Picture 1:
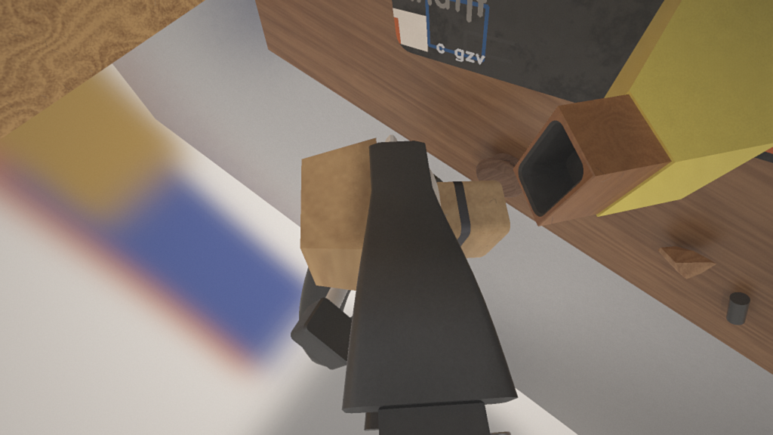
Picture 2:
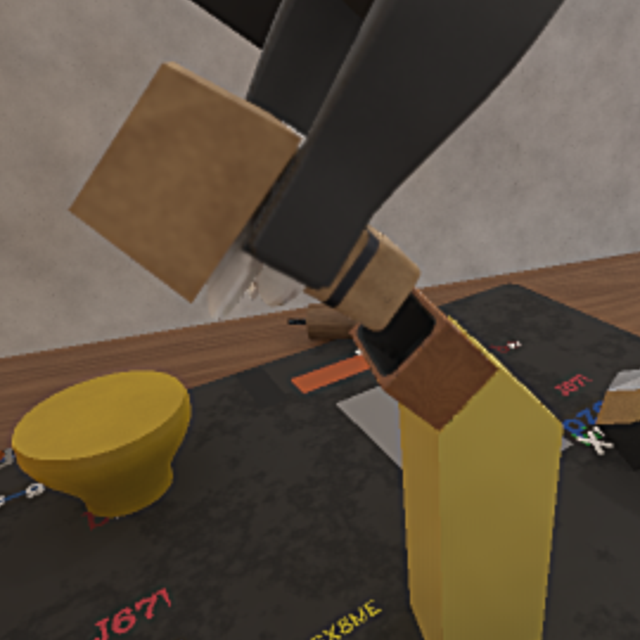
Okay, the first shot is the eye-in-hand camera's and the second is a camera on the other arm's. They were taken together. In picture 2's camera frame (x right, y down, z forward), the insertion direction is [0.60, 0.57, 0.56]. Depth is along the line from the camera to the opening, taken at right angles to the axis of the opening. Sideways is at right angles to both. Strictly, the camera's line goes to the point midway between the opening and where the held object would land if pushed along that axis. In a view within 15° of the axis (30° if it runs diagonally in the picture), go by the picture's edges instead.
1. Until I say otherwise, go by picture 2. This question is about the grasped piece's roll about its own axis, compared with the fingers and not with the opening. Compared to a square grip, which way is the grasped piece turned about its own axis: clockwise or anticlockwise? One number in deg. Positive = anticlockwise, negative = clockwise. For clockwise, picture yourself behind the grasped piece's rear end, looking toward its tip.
-9

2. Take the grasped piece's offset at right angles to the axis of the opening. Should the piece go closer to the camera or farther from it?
Farther

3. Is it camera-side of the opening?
Yes.

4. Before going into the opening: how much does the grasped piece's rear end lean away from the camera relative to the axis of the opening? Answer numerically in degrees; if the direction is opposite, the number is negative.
2

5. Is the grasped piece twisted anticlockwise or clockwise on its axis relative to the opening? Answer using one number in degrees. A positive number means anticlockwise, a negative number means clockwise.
0

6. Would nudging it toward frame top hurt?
Yes

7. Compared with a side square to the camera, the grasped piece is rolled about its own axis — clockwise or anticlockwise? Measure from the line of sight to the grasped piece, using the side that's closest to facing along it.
clockwise
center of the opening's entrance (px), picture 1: (546, 172)
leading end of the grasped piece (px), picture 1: (490, 221)
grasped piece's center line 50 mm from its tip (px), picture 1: (357, 227)
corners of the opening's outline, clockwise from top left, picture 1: (556, 118), (585, 173), (537, 217), (517, 171)
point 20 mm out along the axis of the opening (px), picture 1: (494, 182)
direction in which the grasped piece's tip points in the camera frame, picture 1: [1.00, -0.04, 0.09]
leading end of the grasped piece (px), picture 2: (383, 282)
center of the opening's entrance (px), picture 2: (393, 327)
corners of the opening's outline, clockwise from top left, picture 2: (399, 284), (437, 324), (386, 378), (356, 329)
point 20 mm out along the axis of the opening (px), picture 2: (348, 289)
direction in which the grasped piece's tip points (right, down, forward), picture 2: [0.71, 0.46, 0.54]
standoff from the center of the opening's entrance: 20.0 mm
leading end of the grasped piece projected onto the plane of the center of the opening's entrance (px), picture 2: (429, 323)
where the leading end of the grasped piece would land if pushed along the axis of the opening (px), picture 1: (539, 211)
